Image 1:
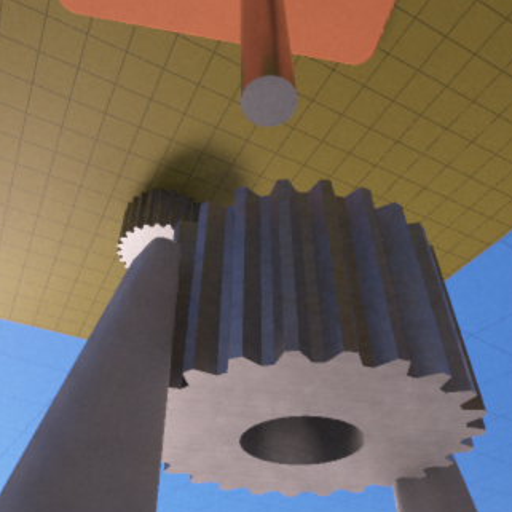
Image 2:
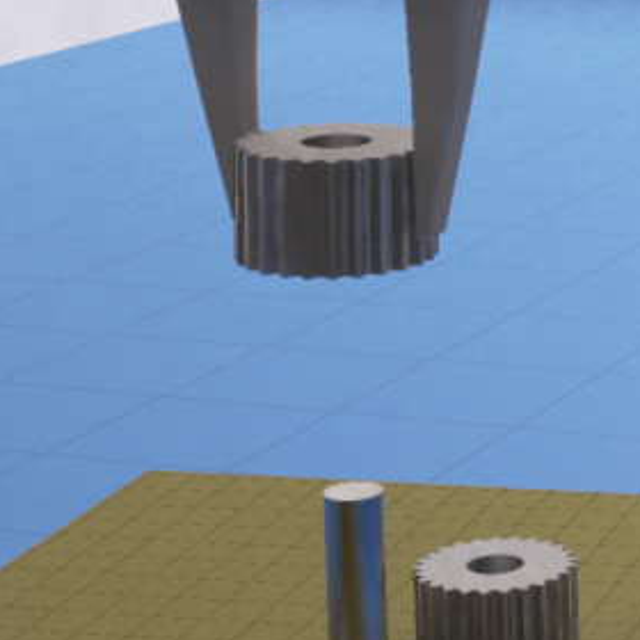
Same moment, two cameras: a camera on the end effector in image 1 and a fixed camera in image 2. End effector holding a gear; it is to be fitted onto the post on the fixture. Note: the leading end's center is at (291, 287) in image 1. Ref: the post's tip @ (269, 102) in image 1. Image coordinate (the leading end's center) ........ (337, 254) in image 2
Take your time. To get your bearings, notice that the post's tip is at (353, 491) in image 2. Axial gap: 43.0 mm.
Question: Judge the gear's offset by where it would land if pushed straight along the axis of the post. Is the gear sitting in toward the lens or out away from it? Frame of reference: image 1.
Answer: out

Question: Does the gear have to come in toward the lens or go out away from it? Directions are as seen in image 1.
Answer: in

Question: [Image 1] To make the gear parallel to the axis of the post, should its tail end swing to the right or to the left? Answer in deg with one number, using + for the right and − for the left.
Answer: 1

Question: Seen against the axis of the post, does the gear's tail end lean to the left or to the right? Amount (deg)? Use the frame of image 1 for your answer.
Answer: left, 1°

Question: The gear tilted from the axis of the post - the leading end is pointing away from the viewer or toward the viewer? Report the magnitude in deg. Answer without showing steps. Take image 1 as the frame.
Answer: away, 1°

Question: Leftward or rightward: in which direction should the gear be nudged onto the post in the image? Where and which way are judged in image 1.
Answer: Leftward
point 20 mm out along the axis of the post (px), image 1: (274, 171)
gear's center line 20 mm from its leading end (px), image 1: (301, 437)
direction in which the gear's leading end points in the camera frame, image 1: [0.02, -0.75, 0.66]
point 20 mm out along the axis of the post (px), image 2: (349, 381)
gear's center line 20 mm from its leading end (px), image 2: (336, 144)
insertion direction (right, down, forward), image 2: [0.02, 1.00, 0.09]
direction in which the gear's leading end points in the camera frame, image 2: [-0.01, 1.00, 0.09]
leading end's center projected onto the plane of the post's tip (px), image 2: (345, 490)
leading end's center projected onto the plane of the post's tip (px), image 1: (275, 104)
